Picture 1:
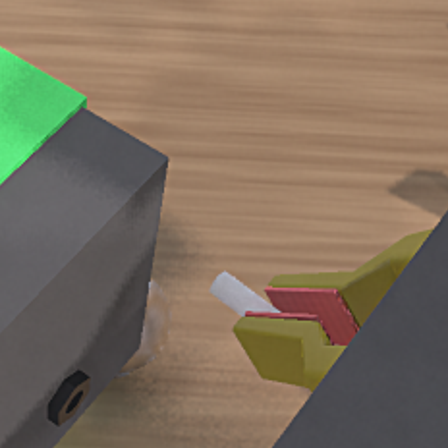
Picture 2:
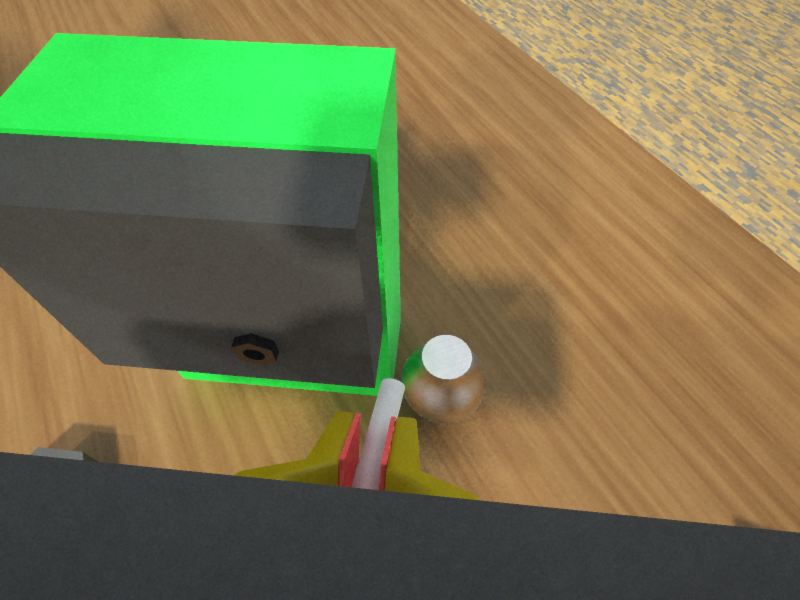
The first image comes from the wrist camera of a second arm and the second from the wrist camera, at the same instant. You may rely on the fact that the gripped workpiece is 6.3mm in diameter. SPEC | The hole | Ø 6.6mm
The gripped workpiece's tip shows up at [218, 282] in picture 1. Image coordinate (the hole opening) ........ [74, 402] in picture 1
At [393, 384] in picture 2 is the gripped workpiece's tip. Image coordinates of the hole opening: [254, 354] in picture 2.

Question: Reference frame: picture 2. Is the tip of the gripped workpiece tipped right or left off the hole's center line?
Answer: right
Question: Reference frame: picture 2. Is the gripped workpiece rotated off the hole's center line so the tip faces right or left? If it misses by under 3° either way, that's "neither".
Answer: right
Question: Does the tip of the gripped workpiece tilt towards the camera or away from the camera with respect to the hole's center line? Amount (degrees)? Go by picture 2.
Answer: 1° away
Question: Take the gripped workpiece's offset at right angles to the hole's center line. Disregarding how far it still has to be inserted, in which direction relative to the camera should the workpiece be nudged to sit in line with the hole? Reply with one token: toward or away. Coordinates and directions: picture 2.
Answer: away
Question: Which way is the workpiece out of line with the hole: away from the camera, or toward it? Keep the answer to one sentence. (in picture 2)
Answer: It is out of line toward the camera.
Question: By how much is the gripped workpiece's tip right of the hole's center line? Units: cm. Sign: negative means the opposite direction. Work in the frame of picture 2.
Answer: 3.91
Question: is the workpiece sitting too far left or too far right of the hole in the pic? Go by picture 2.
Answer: too far right
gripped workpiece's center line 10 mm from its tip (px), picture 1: [250, 306]
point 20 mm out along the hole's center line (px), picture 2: [235, 419]
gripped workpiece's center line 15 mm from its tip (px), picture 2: [378, 438]
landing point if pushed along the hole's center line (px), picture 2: [397, 349]
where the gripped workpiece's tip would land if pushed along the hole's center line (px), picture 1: [182, 259]
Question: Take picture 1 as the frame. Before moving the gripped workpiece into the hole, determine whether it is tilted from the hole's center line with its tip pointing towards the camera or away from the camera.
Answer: away
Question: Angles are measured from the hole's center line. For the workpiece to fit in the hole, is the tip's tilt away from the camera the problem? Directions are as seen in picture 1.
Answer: Yes
